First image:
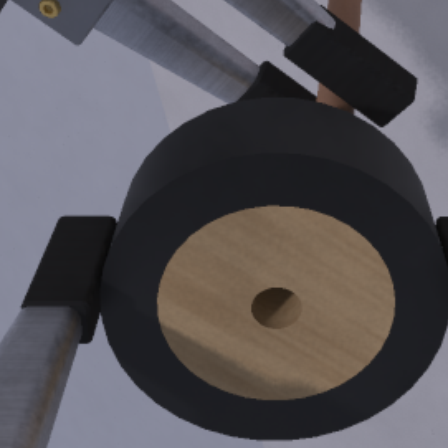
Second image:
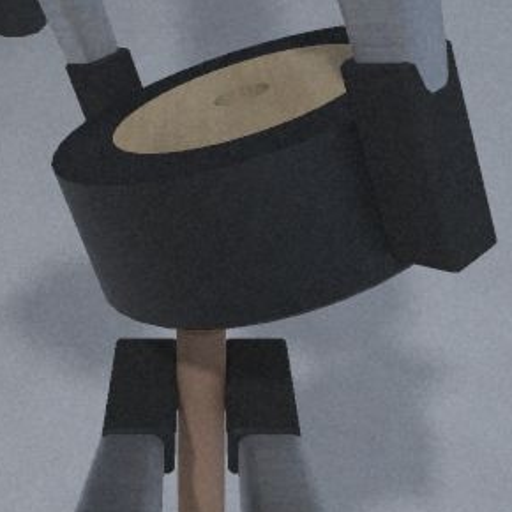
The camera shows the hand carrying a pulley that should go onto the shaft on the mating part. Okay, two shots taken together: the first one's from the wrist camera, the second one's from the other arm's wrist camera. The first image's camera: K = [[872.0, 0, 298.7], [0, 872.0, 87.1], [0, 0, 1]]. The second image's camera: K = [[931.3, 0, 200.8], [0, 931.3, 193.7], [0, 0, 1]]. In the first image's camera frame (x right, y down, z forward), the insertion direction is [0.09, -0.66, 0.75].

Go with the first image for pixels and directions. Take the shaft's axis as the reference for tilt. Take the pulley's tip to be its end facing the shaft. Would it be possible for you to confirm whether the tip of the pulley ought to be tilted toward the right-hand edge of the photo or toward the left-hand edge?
It ought to be tilted toward the right-hand edge.
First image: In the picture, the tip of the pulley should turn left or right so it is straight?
right
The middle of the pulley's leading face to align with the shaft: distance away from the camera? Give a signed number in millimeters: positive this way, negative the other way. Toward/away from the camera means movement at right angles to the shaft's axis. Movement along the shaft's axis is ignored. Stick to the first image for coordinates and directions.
-8.9
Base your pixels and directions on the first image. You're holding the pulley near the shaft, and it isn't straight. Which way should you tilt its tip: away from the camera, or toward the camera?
toward
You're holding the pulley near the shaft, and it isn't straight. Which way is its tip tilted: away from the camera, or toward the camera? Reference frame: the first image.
away
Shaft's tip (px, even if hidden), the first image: [332, 140]
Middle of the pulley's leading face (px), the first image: [276, 236]
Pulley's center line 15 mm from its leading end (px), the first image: [276, 287]
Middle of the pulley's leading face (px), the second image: [283, 225]
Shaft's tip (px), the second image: [201, 326]
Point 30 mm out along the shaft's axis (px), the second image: [201, 130]
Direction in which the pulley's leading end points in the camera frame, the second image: [0.31, 0.89, 0.34]
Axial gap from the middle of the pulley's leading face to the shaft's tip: 16.5 mm
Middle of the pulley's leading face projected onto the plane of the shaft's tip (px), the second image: [280, 332]
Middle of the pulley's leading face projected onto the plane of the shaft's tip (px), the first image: [286, 168]
